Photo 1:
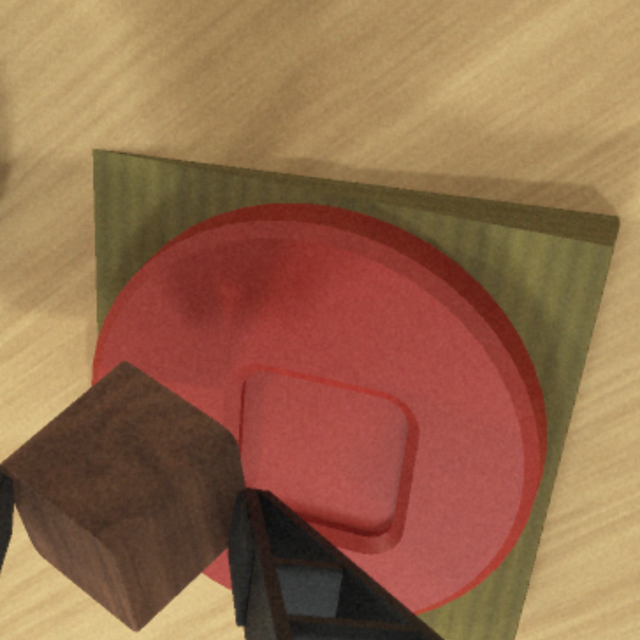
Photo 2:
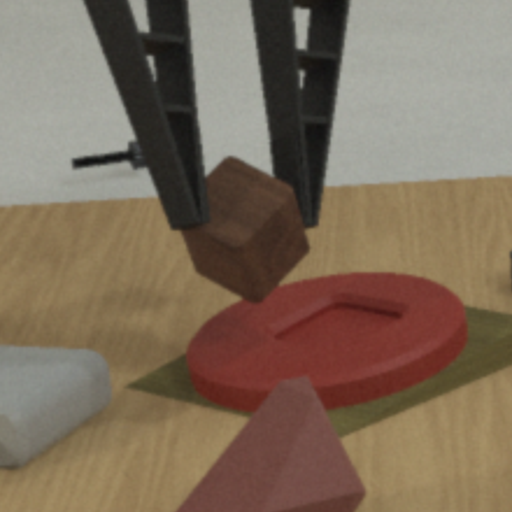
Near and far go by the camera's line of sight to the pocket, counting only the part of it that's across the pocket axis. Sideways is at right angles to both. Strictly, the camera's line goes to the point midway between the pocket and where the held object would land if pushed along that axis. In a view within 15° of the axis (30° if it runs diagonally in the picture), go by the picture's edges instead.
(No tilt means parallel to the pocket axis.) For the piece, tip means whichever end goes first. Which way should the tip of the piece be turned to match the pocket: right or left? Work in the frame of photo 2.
Left
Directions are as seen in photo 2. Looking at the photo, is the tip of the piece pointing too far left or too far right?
It's pointing too far right.
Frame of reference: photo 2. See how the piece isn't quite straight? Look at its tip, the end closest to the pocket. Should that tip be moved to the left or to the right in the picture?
Left
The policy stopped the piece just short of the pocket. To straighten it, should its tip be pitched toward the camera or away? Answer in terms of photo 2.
Its tip should be pitched toward the camera.
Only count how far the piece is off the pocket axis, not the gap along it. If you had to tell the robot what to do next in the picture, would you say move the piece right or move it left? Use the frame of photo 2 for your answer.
I'd say move it right.
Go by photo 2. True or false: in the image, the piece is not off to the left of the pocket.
False
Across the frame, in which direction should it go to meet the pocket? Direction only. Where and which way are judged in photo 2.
right
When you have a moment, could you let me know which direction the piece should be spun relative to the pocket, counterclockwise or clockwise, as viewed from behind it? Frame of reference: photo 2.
Counterclockwise
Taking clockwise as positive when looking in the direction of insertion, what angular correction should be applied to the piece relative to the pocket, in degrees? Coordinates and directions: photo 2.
-2°
